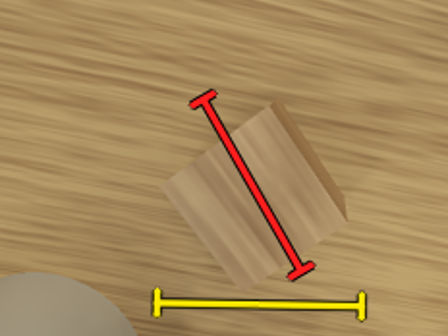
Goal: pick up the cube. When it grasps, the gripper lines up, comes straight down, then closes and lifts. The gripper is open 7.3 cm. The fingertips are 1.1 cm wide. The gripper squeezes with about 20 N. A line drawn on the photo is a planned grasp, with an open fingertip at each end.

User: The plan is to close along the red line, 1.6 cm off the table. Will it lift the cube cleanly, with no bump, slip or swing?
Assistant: Yes.
